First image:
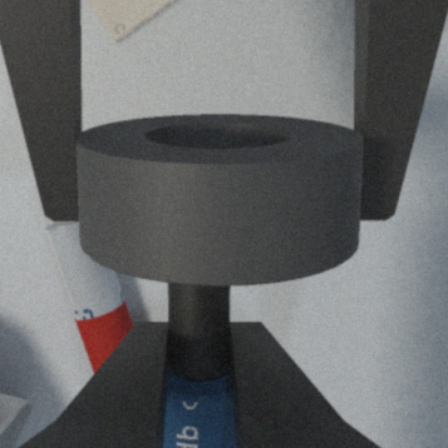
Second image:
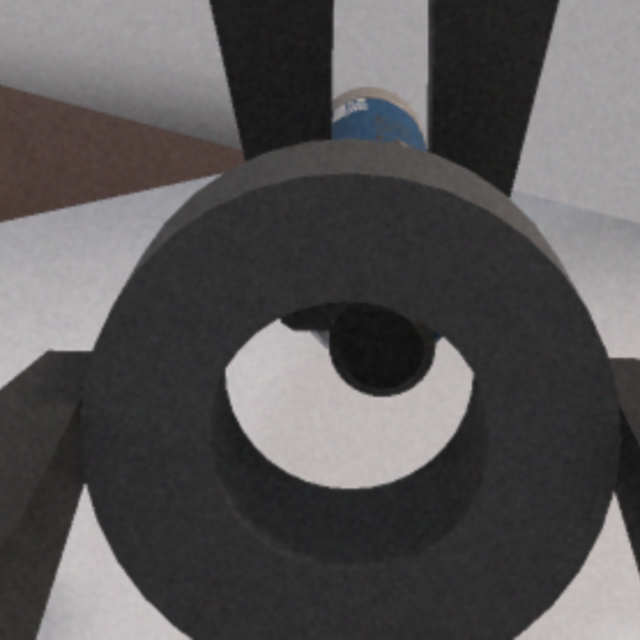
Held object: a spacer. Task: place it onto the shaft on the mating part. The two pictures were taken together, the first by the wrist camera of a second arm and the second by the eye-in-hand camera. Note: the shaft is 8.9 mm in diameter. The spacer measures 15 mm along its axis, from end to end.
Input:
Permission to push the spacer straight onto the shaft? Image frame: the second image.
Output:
Yes. It's lined up and straight, so push it straight on.
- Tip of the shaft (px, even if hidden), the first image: (198, 243)
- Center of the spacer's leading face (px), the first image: (218, 237)
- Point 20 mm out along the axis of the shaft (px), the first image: (198, 102)
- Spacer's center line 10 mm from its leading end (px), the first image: (218, 169)
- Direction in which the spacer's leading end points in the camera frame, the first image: [0.01, 0.98, 0.22]
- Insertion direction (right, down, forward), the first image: [0.01, 0.98, 0.22]
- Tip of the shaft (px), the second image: (382, 349)
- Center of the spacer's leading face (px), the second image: (348, 371)
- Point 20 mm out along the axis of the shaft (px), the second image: (388, 440)
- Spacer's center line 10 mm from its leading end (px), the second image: (348, 414)
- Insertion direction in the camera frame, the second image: [0.04, -0.13, 0.99]
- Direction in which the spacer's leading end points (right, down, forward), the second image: [0.04, -0.13, 0.99]
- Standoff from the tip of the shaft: 0.4 mm
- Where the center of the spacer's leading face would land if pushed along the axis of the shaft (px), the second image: (348, 369)
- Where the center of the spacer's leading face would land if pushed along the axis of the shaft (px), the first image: (218, 239)

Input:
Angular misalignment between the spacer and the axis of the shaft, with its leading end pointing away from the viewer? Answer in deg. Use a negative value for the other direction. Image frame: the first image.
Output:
0
